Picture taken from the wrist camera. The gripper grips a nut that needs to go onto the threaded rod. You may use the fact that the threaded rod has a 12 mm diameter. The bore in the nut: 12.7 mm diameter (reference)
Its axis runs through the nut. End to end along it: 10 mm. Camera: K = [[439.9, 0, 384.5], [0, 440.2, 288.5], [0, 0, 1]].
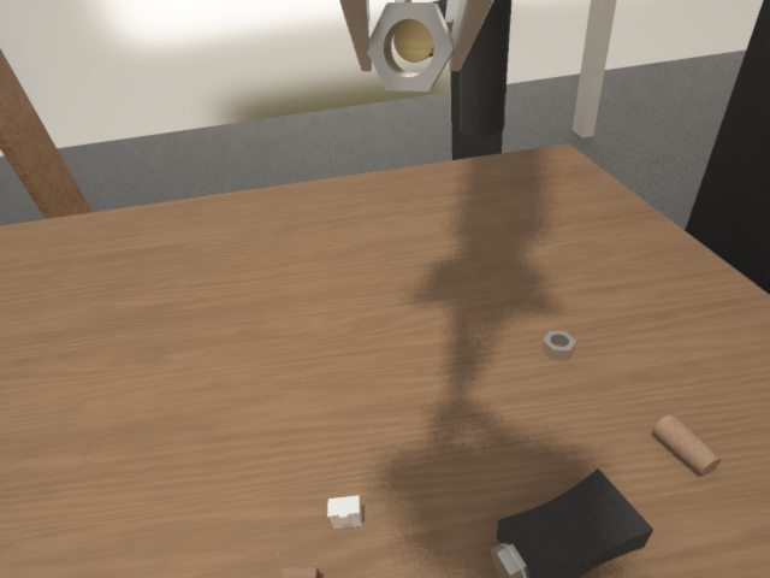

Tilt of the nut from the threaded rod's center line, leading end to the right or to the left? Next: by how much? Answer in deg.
0 deg
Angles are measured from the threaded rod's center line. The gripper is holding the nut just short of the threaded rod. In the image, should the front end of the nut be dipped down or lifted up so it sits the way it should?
up
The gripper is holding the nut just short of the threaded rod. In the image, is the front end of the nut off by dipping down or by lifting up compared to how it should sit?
down
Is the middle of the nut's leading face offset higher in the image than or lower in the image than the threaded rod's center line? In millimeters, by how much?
Lower, 1.9 mm
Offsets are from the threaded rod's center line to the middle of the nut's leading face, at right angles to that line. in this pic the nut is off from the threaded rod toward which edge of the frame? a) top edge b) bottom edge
b
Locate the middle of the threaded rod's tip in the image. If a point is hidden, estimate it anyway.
(414, 38)
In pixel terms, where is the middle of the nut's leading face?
(414, 46)
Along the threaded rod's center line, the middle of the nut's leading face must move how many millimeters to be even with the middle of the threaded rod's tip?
Unclear from nearly end-on: about 0 to 8 mm. A look from the side would help.
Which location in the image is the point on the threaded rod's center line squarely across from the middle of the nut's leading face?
(413, 38)
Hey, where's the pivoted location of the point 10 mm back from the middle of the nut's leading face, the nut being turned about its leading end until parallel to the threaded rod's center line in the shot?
(408, 51)
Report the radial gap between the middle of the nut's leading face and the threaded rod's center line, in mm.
1.9 mm
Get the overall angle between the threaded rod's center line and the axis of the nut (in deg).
3 deg
